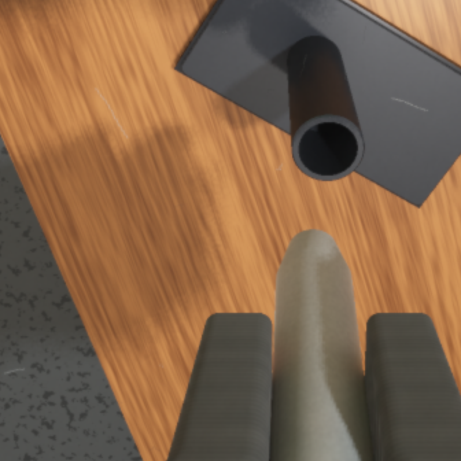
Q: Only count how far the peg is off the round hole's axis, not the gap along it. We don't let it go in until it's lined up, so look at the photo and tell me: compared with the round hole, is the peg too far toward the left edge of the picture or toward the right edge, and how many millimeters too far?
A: Toward the left edge, 5.9 mm
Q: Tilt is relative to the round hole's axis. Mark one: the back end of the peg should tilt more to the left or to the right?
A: right
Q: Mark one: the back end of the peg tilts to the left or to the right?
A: left
